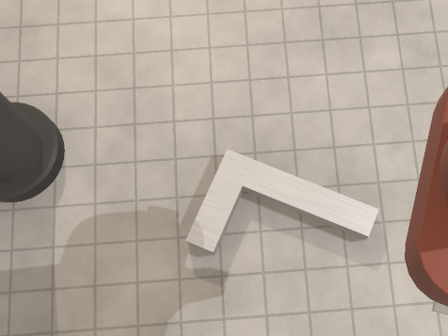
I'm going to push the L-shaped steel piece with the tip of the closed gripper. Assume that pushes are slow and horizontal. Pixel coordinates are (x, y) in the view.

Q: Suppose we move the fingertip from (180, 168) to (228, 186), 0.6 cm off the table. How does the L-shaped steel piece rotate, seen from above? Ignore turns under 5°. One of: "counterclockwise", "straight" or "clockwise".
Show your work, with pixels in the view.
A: In the view, it goes mostly right.
The center of mass is at (271, 200).
The push's line passes through the center of mass.
Pushing right, through the center of mass, slides it with almost no turn.
Answer: straight
